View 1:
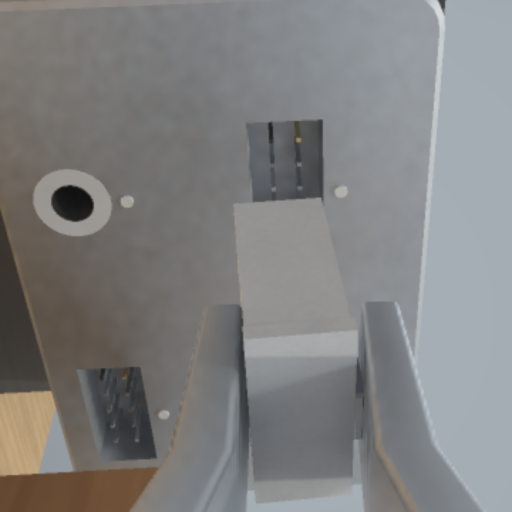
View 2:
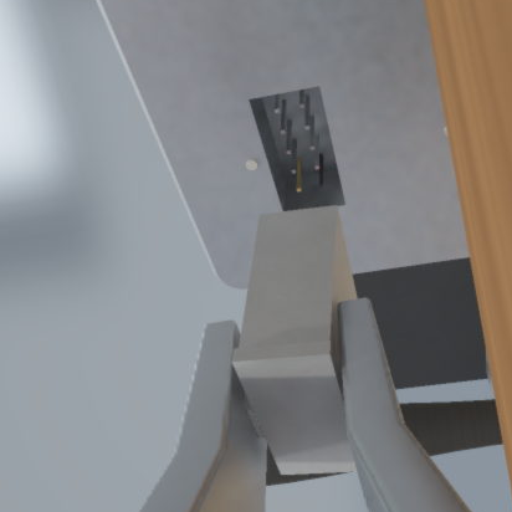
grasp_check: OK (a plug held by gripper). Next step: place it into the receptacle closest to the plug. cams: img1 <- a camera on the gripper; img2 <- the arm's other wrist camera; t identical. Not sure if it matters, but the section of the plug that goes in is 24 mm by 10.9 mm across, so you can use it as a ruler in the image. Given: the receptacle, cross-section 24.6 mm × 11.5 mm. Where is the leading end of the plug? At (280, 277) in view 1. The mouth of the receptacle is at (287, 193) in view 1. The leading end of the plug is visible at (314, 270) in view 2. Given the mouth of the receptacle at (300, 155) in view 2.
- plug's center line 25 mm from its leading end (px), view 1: (300, 411)
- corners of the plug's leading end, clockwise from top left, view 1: (233, 202), (320, 196), (320, 342), (244, 348)
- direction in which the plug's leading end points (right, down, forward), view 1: [-0.11, -0.63, 0.77]
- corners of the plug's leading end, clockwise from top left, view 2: (259, 212), (337, 203), (362, 319), (295, 325)
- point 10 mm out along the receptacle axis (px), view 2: (299, 193)
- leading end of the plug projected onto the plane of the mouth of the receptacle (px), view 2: (314, 163)
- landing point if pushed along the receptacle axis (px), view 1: (274, 182)

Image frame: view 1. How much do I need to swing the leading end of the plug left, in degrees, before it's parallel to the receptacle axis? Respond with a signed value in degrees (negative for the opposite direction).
-3

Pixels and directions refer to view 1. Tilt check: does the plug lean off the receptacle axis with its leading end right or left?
left

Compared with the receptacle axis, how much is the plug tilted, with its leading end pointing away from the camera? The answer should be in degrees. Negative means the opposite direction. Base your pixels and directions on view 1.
-1

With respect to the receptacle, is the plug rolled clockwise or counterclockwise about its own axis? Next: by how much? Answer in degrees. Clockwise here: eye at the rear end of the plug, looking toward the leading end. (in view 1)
0°

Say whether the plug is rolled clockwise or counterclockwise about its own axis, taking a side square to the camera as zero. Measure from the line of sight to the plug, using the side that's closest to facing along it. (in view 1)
clockwise

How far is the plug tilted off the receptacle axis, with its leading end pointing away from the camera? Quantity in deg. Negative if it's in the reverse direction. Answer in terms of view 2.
0
